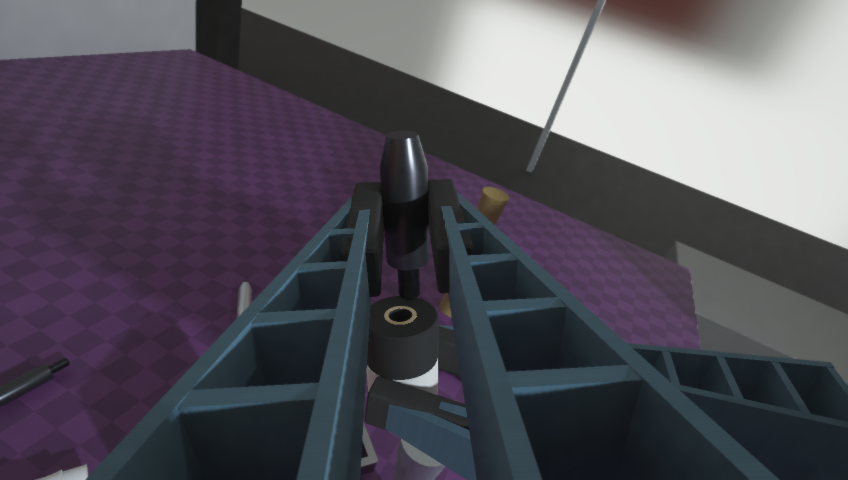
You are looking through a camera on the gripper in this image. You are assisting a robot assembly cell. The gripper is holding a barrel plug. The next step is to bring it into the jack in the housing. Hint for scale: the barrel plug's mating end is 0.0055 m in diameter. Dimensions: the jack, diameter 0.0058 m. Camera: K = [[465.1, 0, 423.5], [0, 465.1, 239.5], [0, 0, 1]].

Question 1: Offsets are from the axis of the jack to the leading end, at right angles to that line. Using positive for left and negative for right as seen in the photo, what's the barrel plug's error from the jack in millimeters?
-2 mm
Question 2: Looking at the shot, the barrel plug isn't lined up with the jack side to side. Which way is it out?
Right
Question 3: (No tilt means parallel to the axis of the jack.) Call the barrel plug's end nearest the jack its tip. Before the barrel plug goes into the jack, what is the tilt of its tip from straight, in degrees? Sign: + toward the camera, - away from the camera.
-3°
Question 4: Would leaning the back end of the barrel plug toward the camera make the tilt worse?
Yes
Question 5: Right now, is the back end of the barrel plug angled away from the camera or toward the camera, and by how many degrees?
Toward the camera, 3 degrees
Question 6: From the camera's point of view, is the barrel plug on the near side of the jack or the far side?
The far side.
